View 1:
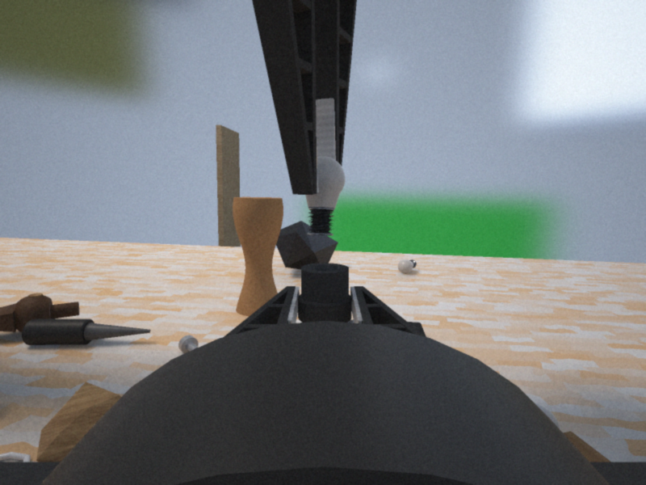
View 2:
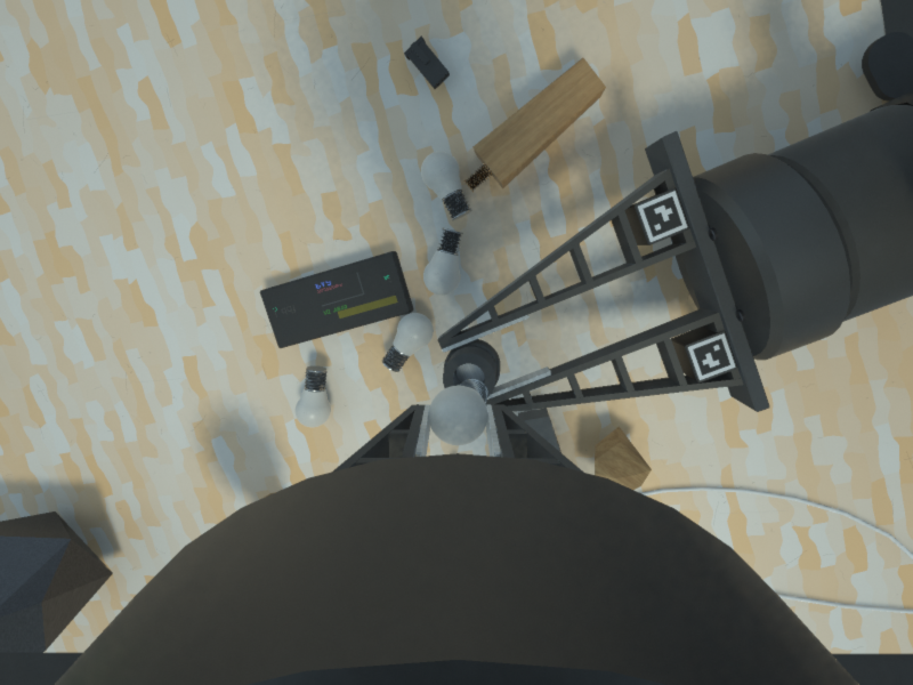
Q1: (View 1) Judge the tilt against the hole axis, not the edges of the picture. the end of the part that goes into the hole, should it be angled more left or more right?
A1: right

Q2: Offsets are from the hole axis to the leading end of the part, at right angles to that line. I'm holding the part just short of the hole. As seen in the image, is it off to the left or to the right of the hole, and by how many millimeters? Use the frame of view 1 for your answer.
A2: To the left, 2.1 mm

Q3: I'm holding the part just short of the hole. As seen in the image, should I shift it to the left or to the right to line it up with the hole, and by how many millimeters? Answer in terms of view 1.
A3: To the right, 2.1 mm

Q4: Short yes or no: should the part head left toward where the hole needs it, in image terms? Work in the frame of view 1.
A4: No

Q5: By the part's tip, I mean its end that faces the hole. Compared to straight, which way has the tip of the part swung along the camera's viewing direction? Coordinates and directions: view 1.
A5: Toward the camera

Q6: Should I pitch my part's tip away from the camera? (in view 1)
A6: Yes.

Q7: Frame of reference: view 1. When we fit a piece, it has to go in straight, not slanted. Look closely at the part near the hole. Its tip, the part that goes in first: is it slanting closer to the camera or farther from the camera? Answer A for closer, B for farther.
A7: A

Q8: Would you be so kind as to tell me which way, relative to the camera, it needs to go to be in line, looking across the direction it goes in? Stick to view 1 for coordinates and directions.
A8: Away from the camera

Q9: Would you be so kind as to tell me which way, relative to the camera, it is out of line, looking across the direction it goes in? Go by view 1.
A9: Toward the camera

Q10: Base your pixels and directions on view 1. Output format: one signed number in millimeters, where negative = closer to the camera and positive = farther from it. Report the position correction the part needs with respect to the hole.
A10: 2.3
